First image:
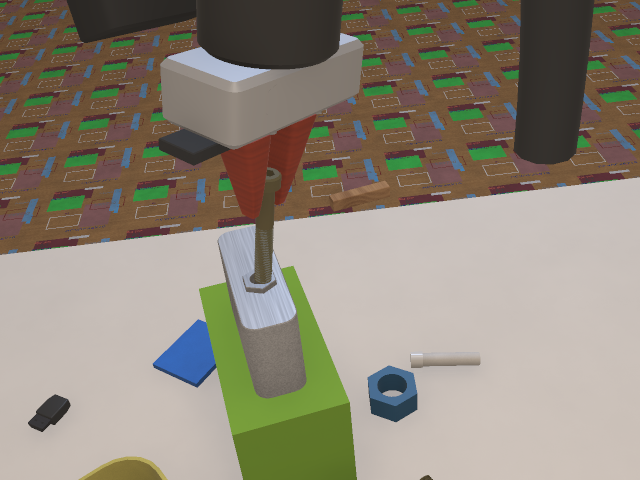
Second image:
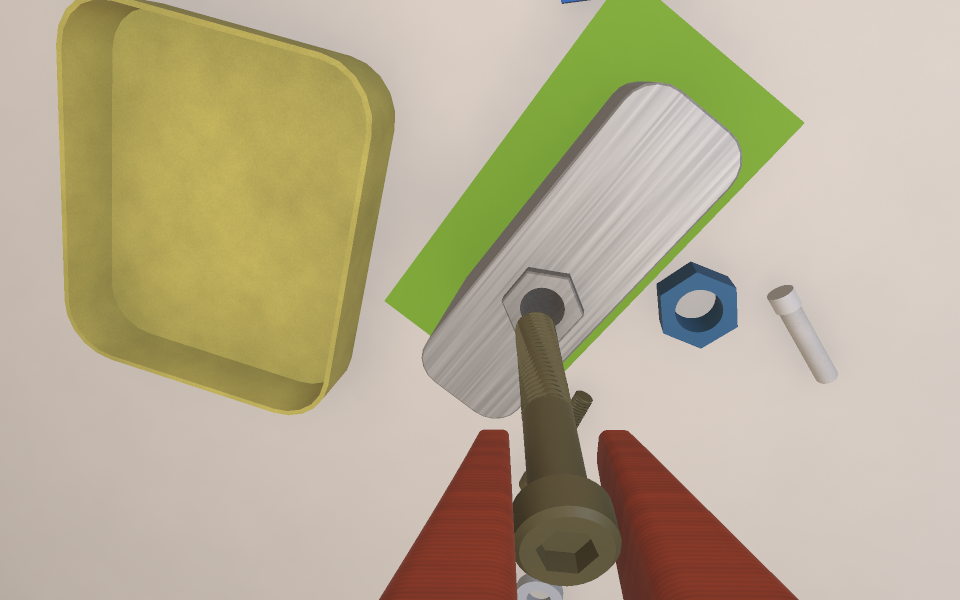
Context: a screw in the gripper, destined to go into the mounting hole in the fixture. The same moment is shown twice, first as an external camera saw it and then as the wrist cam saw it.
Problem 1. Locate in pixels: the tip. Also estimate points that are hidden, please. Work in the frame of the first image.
[262, 279]

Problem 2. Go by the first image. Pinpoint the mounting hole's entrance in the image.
[259, 277]

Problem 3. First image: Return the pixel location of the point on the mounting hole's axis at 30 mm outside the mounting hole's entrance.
[251, 235]

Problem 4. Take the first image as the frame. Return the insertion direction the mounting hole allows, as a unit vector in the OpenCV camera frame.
[0.09, 0.80, 0.60]

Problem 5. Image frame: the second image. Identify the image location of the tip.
[535, 328]

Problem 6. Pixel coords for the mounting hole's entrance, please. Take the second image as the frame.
[542, 308]

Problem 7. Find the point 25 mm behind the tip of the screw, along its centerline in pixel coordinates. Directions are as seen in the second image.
[543, 386]

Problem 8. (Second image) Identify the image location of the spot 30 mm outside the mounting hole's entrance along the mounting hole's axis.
[531, 364]

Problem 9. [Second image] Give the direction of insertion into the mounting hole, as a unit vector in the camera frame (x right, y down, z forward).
[0.17, -0.35, 0.92]

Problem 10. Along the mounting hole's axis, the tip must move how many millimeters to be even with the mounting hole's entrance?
2 mm

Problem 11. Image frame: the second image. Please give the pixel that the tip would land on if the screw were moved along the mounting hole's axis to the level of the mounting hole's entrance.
[535, 325]

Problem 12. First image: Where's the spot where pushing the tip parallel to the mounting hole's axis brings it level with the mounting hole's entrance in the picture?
[263, 282]

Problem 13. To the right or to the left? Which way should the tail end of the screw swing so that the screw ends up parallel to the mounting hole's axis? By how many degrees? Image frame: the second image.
9° left

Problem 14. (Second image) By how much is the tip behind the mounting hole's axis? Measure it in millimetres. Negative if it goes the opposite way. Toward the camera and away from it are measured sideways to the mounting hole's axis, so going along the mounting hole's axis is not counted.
5

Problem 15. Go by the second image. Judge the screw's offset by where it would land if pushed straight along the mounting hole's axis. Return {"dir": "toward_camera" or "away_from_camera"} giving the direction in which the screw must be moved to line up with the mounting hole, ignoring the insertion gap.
{"dir": "toward_camera"}

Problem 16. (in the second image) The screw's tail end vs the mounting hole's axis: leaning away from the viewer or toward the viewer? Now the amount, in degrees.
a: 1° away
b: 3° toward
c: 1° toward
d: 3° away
d

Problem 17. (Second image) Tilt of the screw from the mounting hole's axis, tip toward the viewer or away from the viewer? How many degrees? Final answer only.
3° toward

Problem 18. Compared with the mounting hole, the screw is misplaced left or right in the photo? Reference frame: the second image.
Left

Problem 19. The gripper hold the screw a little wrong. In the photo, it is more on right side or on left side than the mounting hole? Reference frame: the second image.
Left side

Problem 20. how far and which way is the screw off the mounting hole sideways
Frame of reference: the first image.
2 mm right

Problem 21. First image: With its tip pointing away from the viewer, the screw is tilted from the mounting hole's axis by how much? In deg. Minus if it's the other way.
-3
